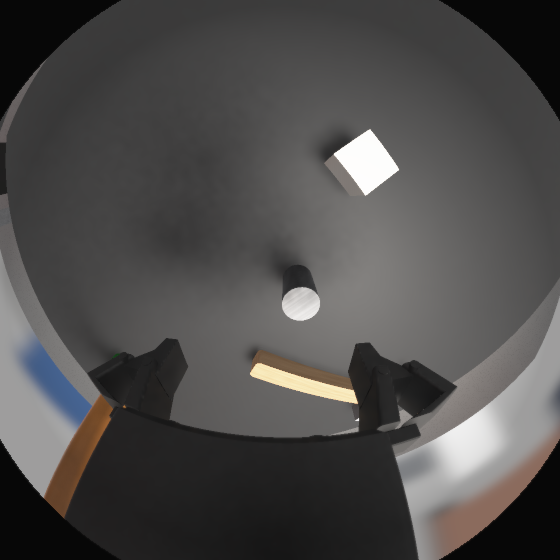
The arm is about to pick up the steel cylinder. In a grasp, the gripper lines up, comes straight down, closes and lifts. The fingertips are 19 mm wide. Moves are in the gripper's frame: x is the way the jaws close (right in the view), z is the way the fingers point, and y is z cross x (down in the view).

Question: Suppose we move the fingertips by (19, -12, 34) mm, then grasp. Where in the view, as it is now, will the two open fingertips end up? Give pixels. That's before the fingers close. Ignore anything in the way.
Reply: (230, 302) and (369, 301)

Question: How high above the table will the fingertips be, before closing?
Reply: 44 mm

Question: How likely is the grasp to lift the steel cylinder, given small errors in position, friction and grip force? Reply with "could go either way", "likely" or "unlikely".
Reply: unlikely

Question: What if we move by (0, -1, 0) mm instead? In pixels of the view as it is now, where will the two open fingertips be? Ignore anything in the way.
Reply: (183, 353) and (351, 357)

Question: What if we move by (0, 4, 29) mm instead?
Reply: (203, 328) and (337, 330)
